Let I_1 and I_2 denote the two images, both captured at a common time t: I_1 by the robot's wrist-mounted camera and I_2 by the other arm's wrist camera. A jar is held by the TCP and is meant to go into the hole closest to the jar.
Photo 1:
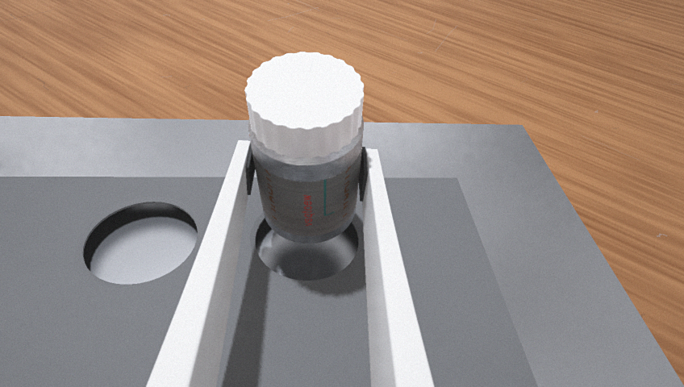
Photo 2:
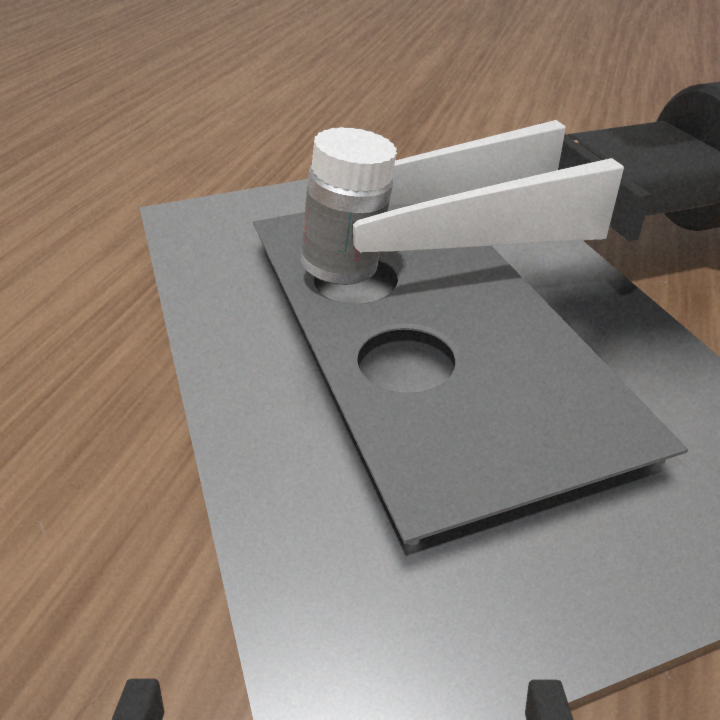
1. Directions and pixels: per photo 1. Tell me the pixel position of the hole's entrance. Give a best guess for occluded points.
x=307, y=236

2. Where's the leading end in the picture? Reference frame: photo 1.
x=309, y=206

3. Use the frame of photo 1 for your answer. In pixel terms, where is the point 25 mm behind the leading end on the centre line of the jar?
x=308, y=165

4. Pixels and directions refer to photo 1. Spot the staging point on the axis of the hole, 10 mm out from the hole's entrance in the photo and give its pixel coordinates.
x=307, y=219

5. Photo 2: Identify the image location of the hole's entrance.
x=355, y=276

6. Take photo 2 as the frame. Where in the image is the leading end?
x=338, y=264

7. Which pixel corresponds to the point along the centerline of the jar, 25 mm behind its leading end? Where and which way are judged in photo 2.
x=345, y=218

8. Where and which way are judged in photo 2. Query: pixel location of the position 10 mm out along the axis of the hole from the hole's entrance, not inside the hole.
x=355, y=259

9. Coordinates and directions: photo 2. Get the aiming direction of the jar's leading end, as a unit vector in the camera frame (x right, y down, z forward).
[-0.14, 0.74, 0.65]

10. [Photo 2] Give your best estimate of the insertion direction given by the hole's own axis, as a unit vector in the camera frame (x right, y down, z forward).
[0.01, 0.75, 0.66]

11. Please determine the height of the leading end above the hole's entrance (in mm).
8.3

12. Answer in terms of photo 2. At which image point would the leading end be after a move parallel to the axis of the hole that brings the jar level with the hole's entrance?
x=339, y=279

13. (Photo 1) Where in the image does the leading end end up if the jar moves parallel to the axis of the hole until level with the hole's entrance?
x=309, y=220

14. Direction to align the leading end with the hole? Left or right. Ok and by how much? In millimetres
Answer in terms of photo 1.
0.6 mm left

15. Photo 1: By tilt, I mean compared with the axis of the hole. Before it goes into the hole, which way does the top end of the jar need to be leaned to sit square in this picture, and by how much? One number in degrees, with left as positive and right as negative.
-3°

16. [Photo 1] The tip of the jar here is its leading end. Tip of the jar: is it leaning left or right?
Right.

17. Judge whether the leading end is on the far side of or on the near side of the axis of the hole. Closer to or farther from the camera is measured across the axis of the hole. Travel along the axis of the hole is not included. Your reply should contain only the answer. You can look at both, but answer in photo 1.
far side

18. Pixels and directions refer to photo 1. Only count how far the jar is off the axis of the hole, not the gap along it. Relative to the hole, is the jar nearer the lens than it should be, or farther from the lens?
Farther

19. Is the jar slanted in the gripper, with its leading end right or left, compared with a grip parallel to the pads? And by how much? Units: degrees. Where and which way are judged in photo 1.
4 degrees right

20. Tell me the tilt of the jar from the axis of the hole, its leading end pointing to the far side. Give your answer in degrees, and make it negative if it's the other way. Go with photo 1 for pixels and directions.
8

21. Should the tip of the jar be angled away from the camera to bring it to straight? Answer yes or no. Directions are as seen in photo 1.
no

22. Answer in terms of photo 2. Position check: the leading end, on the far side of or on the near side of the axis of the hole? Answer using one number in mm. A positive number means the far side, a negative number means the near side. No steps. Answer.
-1.7

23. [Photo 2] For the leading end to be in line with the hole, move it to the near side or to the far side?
far side
